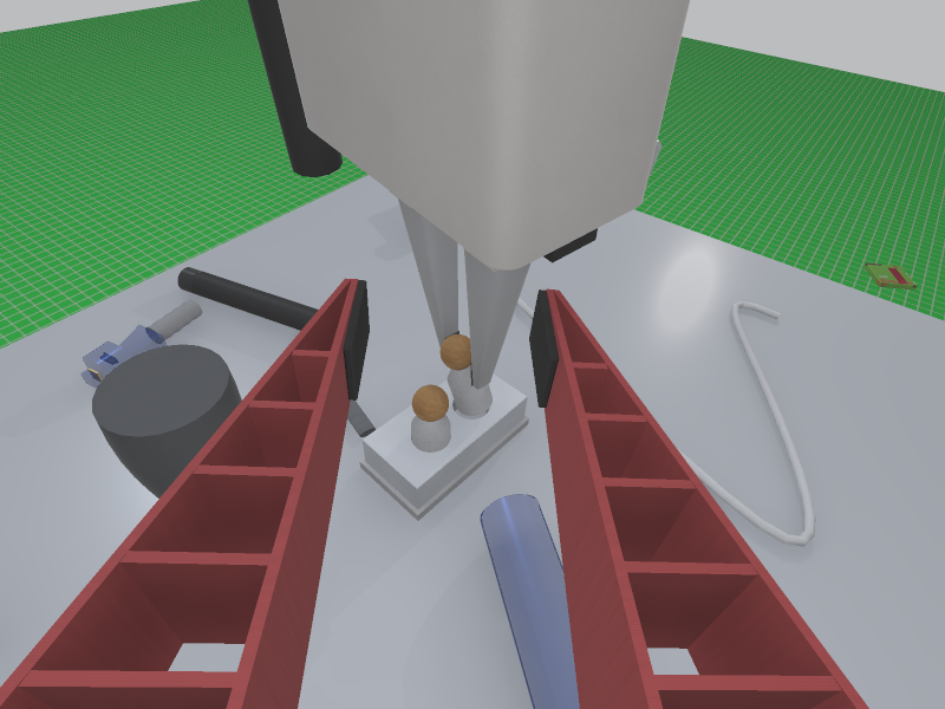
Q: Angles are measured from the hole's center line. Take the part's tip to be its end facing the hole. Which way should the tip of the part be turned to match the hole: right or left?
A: Left
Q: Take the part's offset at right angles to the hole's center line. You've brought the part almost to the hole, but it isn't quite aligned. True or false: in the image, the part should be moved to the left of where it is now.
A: True
